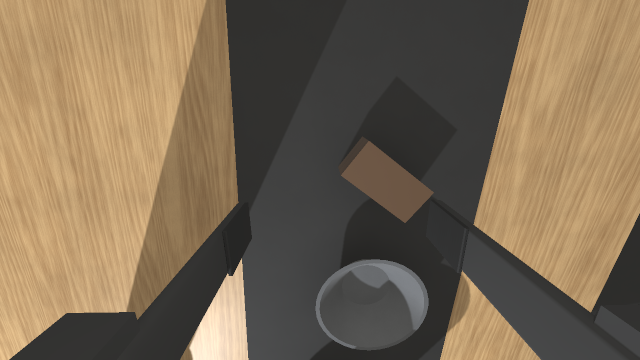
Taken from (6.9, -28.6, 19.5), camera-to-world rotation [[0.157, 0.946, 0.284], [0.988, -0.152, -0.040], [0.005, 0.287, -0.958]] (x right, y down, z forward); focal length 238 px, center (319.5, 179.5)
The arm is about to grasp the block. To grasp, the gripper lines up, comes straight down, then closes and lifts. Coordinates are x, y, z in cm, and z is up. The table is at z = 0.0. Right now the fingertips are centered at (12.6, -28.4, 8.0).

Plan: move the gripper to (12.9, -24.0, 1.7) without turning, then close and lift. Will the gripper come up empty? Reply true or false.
false
